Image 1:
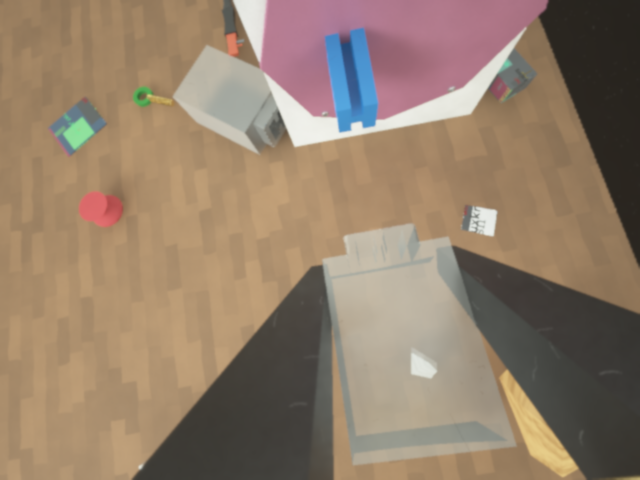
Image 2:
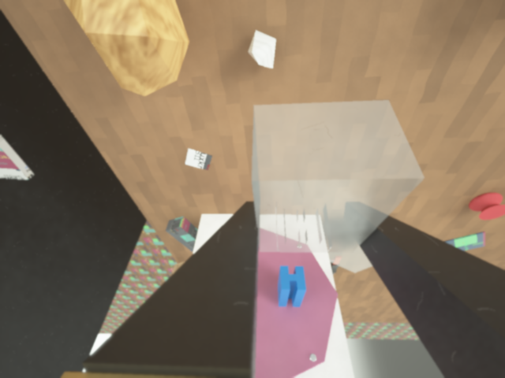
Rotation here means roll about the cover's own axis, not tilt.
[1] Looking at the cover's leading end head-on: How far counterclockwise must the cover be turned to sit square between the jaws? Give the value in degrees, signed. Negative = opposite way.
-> 0.2
